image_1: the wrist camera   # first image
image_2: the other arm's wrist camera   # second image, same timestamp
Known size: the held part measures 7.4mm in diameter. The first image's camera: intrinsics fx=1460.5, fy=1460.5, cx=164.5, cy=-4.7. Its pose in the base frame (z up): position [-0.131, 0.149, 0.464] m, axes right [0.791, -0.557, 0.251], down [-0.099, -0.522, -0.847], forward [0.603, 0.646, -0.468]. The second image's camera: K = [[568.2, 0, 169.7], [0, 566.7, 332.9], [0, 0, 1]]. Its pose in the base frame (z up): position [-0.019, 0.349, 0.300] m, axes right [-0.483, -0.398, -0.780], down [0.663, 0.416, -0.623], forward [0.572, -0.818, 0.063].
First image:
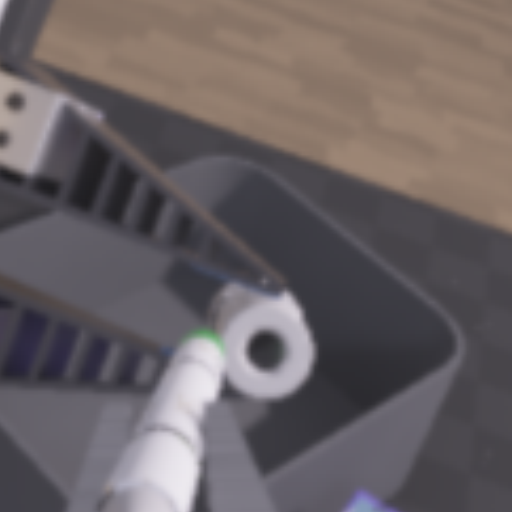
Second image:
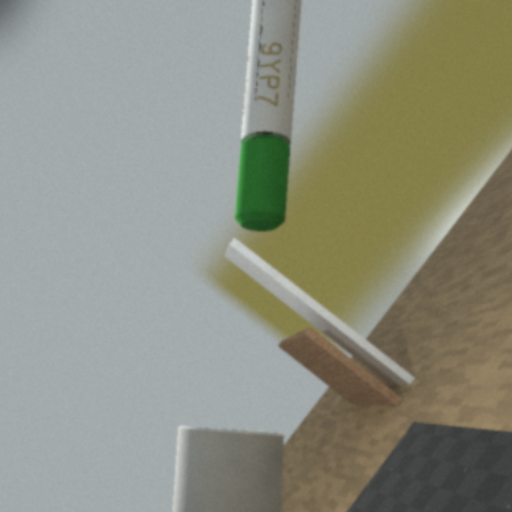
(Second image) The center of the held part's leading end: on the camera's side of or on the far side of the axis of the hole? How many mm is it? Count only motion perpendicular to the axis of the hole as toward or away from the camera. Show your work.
Leading end at (259, 226), hole at (230, 429)
Gap along the axis ≈ 29.9 mm
Pushed straight in, it lands at (249, 431)
Its miss has a component of 0.6 px towards the camera
Scale that way ≈ 0.05 px/mm
Offset = 0.6 / 0.05 = 12.0 mm
=> 12.0 mm to the camera's side

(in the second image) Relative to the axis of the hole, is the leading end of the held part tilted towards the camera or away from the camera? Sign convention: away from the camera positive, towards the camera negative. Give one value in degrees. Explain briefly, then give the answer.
If it were straight, the held part would be seen about 110° from end-on
It's seen about 107° from end-on
Its back end leans 110 - 107 = 3° towards the camera, so its leading end points away from the camera
=> 3

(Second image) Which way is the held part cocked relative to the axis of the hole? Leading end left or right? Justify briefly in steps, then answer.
Leading end at (259, 226)
30 mm back along its center line: (274, 36)
If it were straight, that would be at (268, 41)
The difference has a component of 5.8 px right
At about 6.58 px/mm, that's 5.8 / 6.58 = 0.9 mm
Its back end leans asin(0.9 / 30) = 2° that way, so its leading end points left
=> left
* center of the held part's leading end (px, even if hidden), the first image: (202, 352)
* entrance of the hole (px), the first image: (265, 351)
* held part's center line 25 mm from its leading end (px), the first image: (194, 373)
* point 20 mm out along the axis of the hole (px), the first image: (271, 364)
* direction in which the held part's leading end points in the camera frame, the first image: [0.07, 0.12, 0.99]
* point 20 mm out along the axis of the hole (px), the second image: (237, 307)
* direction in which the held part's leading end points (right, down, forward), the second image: [-0.09, 0.99, -0.11]
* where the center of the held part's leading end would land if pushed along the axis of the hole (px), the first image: (201, 334)

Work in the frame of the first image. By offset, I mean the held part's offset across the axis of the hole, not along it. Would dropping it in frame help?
Yes

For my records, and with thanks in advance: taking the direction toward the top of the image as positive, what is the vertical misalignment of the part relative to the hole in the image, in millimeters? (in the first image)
+3.1 mm

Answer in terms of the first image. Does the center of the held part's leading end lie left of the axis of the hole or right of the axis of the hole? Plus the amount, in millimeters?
11.8 mm left

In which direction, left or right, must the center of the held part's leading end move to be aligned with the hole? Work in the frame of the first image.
right
